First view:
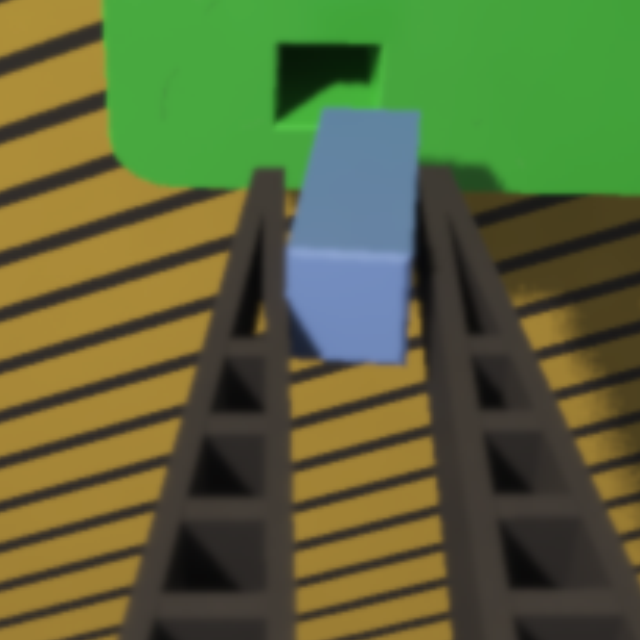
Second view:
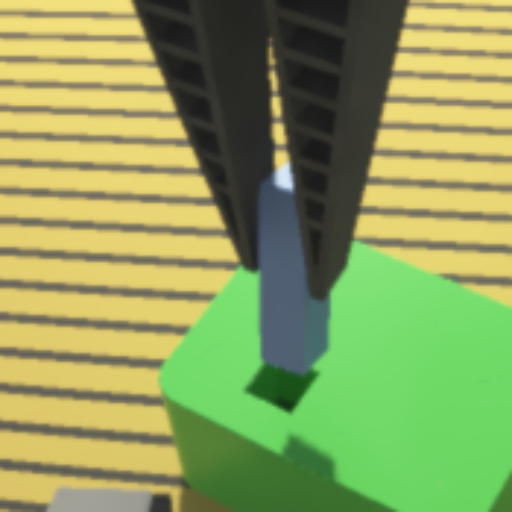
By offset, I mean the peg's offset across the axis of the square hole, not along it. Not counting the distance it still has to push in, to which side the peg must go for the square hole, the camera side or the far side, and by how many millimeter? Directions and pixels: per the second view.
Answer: To the far side, 3 mm.

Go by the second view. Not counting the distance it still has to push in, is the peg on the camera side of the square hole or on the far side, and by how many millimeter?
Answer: On the camera side, 3 mm.

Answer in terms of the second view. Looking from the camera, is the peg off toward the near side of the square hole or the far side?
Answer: Near side

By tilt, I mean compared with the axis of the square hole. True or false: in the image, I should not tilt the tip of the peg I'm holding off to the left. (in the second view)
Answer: True

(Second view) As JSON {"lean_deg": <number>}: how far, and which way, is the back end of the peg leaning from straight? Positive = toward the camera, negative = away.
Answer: {"lean_deg": -20}

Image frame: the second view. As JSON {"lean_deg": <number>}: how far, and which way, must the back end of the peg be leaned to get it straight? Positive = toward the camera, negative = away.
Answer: {"lean_deg": 20}

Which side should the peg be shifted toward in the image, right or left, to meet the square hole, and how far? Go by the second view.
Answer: Left, 4 mm

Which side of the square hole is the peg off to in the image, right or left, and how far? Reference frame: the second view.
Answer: Right, 4 mm

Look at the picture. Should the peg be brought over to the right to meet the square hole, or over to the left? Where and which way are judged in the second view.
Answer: left
